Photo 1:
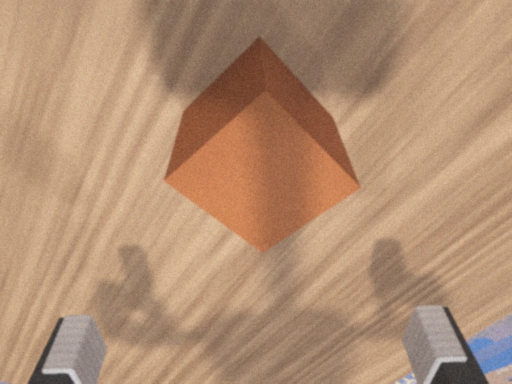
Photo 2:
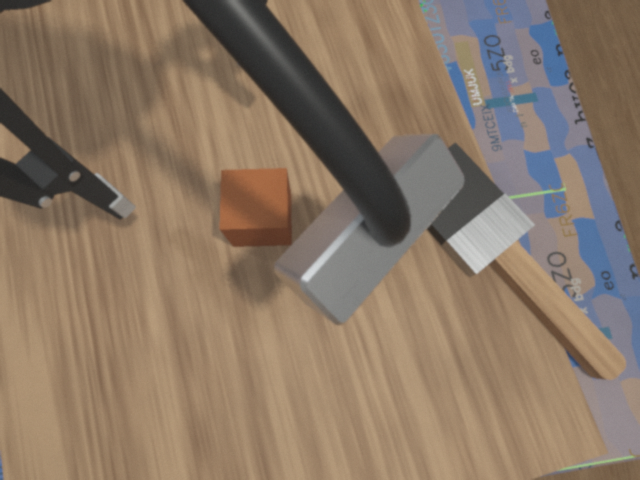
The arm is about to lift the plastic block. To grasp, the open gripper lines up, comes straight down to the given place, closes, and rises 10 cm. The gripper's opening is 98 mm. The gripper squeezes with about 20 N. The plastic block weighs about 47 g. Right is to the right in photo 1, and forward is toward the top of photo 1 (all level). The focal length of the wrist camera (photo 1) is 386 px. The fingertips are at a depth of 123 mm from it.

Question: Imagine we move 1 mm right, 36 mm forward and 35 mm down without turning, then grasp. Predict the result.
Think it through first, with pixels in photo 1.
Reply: Open fingertips: (109, 176) and (403, 169)
Their height above the table: 15 mm
Way in: clear.
The fingers overlap it by 26 mm from their tips.
They meet a corner or a slope.
That's too steep for friction to hold.
Answer: It slips out as the fingers close.

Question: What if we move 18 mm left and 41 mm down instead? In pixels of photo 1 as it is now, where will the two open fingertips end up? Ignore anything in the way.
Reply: (85, 241) and (329, 234)

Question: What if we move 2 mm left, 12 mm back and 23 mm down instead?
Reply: (121, 295) and (376, 289)
